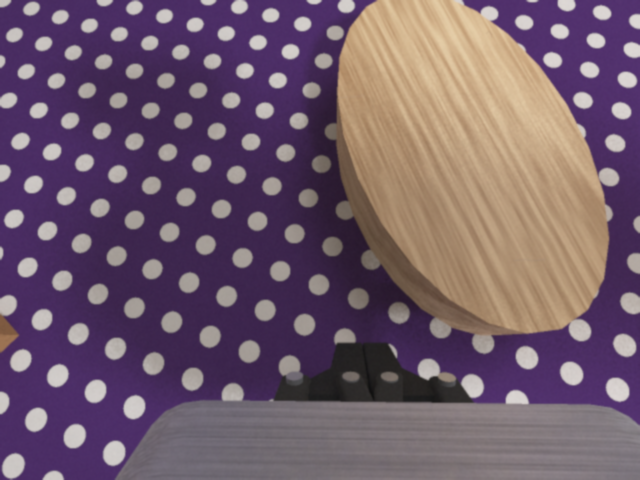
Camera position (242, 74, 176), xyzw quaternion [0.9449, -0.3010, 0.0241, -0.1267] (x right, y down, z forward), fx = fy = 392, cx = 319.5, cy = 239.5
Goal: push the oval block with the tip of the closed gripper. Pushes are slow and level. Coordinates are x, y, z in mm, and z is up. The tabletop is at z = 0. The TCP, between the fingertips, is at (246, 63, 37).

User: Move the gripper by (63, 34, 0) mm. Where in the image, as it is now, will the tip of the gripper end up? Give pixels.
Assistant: (441, 185)

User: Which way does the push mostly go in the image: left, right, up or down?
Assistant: up

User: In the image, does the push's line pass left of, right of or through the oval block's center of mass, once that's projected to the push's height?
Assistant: Through it

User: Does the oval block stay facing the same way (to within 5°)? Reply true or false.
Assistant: true

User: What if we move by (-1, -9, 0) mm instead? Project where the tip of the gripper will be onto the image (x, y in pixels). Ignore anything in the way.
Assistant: (374, 388)
